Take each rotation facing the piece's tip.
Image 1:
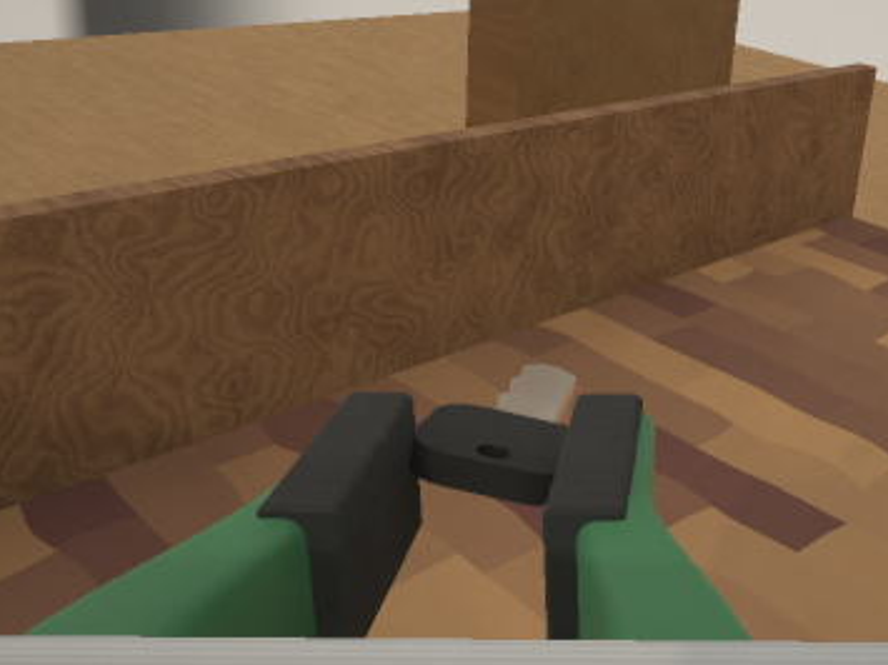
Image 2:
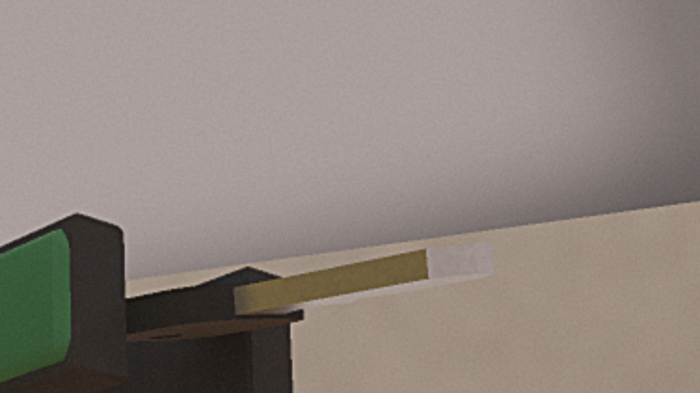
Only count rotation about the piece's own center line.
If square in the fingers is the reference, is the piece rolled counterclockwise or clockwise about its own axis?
Counterclockwise

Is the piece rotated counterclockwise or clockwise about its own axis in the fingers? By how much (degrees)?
Counterclockwise, 12 deg
